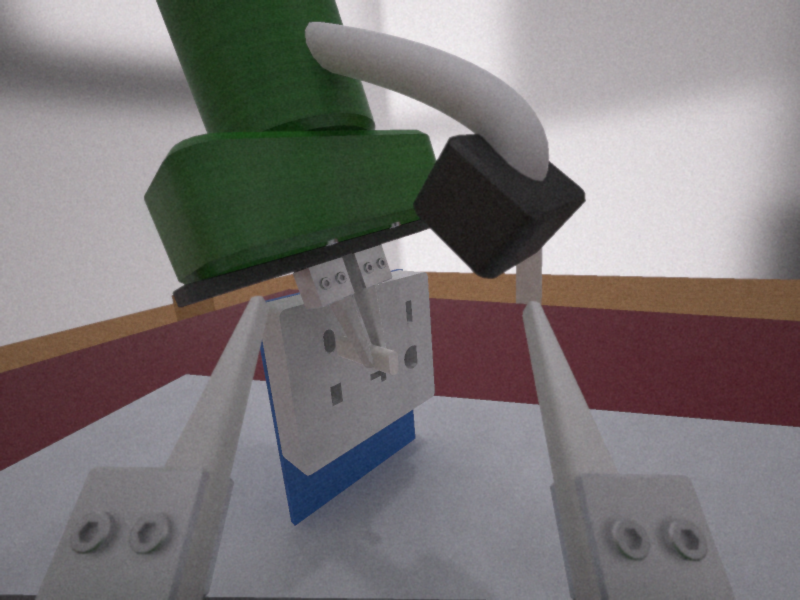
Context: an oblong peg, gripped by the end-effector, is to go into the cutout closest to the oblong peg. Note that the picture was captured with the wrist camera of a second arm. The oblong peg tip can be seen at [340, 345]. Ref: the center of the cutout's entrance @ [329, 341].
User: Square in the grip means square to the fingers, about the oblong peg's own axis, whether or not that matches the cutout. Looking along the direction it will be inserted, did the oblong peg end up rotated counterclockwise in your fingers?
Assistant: No
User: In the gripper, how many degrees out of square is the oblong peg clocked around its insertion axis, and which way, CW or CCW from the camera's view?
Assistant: 6° CW
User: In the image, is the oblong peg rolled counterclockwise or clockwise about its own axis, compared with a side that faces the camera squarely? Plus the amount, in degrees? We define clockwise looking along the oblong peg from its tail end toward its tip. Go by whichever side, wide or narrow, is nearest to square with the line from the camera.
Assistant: Counterclockwise, 32 degrees
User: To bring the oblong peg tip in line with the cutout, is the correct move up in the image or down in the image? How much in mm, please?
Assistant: Up, 0.5 mm
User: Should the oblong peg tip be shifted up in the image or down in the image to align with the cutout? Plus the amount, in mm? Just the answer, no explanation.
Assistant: Up, 0.5 mm
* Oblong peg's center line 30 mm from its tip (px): [381, 359]
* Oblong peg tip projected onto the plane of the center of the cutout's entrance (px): [329, 342]
